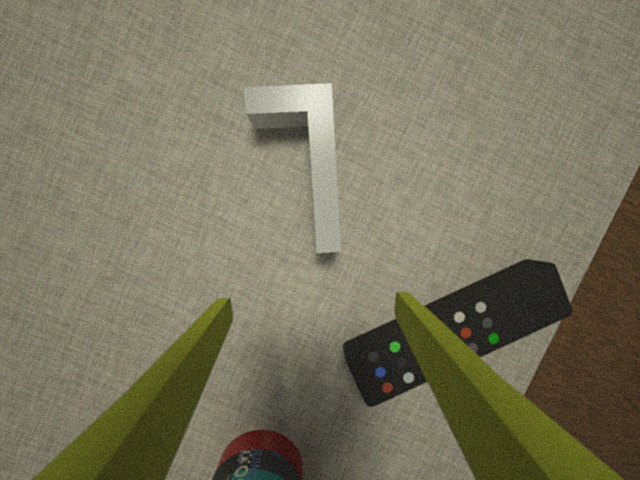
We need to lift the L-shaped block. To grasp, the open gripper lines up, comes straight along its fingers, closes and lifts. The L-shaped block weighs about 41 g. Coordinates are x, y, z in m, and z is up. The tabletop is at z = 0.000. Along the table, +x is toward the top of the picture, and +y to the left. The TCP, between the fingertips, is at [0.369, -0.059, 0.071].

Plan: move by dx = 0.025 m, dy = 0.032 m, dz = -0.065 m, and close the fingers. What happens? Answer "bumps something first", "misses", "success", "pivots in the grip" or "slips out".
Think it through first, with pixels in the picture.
Open fingertips: [217, 238] and [315, 235]
Their height above the table: 0.007 m
Way in: a finger hits the L-shaped block at [316, 248].
Answer: bumps something first

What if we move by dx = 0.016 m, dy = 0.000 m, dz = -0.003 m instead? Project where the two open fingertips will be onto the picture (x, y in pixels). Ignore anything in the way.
[234, 268] and [392, 263]

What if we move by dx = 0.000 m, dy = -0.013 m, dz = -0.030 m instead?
[276, 287] and [398, 283]
